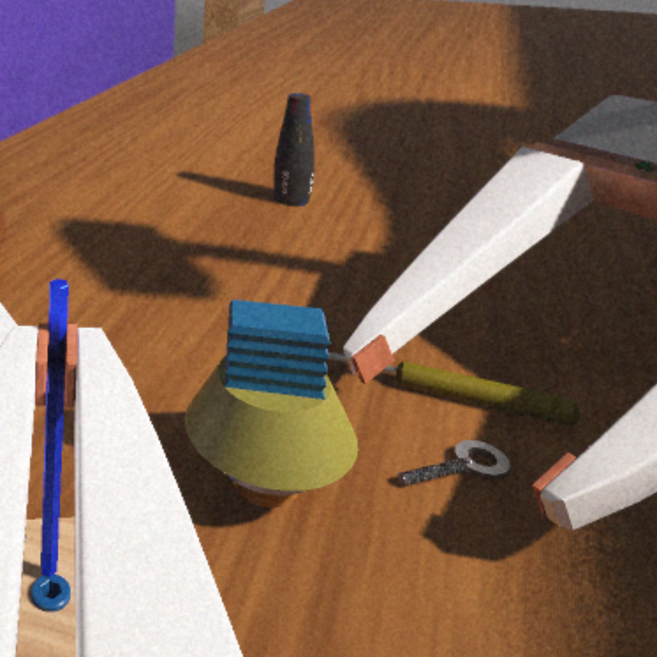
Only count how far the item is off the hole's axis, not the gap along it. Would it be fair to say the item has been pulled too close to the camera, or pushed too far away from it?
pushed
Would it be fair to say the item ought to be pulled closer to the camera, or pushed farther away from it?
pulled
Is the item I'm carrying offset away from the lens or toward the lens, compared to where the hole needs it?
It's offset away from the lens.
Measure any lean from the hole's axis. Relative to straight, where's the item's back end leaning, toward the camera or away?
It's leaning toward the camera.
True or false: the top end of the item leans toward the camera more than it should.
True
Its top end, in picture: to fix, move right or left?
left
